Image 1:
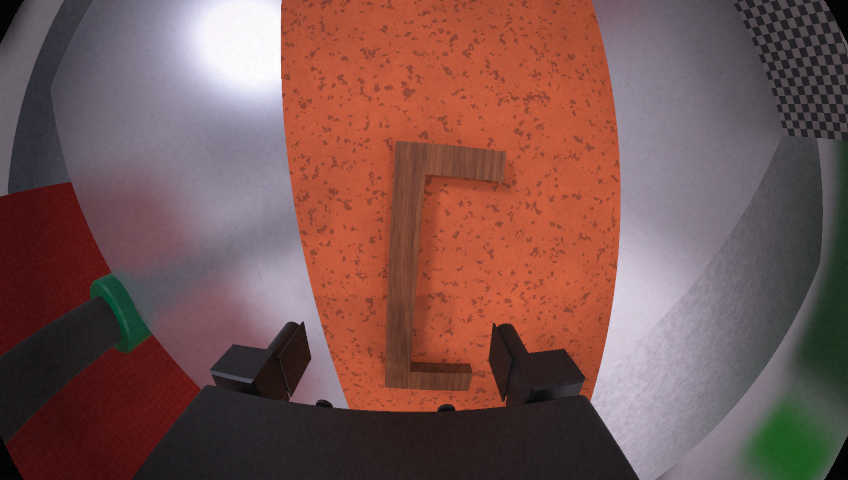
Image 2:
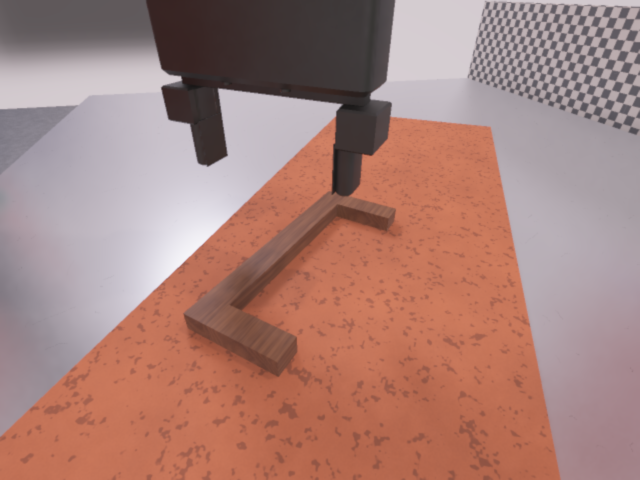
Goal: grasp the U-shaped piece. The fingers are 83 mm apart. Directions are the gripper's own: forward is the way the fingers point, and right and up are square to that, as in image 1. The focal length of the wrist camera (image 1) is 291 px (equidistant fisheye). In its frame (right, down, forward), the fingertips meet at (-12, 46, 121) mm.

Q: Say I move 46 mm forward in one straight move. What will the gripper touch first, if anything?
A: Nothing

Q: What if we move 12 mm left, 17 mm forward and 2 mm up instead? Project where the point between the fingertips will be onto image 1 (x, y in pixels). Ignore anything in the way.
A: (374, 322)

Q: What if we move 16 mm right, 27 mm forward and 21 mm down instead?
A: (429, 347)

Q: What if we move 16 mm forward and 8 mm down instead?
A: (399, 340)

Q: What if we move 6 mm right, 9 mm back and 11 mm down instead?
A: (410, 376)
